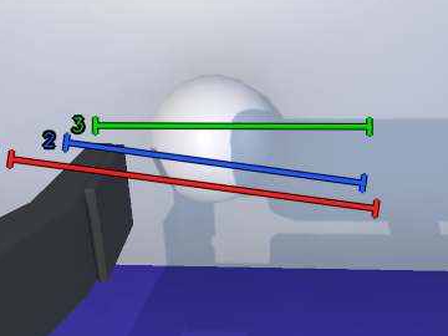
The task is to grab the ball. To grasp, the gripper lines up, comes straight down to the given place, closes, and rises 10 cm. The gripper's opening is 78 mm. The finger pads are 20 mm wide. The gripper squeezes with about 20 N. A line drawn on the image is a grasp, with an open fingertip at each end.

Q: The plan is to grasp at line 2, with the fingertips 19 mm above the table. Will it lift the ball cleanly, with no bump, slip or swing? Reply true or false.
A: true
